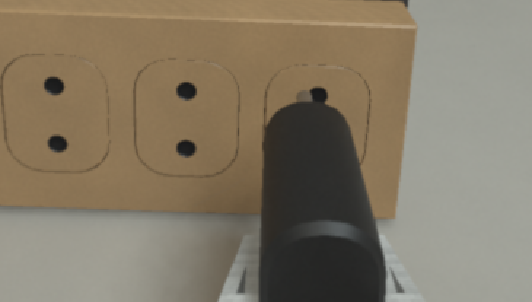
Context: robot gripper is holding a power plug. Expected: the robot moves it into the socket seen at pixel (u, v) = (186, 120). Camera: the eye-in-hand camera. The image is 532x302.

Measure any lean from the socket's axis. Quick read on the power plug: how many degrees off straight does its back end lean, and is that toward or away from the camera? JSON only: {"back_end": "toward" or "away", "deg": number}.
{"back_end": "toward", "deg": 3.7}
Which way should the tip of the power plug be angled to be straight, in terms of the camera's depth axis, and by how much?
Toward the camera, 3.7°
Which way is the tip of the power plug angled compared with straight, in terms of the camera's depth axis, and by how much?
Away from the camera, 3.7°
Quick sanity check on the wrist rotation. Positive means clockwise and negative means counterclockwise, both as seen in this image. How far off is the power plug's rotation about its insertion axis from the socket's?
-2.4°
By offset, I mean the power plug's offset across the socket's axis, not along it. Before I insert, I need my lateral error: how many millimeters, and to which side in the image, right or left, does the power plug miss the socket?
33.8 mm, right
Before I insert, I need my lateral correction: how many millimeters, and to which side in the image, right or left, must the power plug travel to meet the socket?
33.8 mm, left
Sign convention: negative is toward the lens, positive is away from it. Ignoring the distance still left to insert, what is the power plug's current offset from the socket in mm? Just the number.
-5.7
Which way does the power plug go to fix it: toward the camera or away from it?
Away from the camera, 5.7 mm.
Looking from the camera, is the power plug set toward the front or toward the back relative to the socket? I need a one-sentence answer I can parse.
It is set toward the front.
